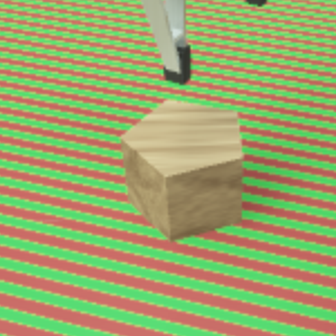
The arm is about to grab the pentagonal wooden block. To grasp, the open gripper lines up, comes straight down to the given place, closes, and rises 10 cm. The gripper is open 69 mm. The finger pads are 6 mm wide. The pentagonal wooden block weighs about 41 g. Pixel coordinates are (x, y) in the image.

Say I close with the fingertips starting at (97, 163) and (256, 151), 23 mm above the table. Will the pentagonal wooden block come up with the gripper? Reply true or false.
true
